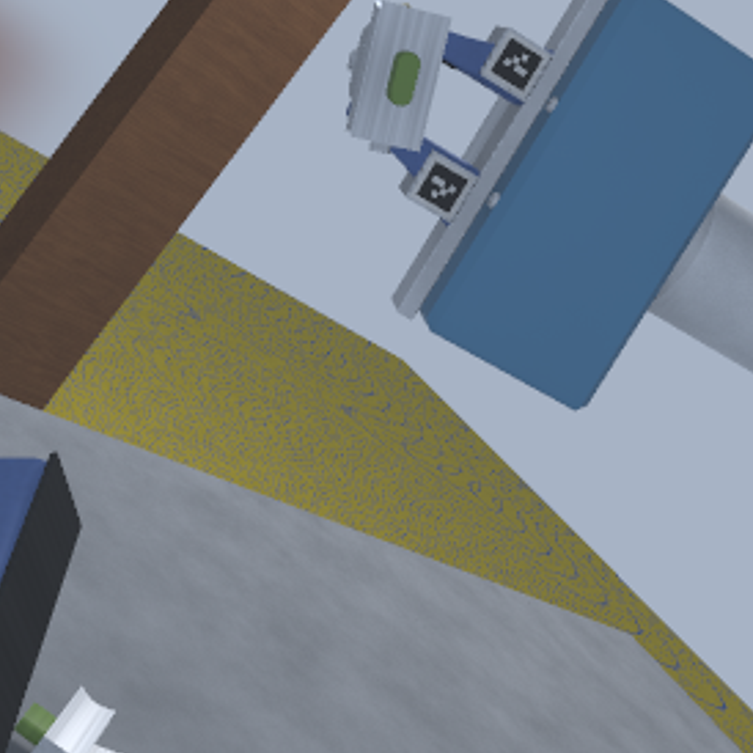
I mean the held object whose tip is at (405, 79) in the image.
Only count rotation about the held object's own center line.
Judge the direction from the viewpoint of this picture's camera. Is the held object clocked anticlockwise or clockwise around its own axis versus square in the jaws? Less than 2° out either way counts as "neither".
anticlockwise
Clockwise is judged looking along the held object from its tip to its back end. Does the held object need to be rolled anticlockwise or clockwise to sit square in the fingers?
clockwise
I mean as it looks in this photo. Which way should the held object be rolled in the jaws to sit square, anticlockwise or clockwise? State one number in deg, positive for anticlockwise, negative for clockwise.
-18
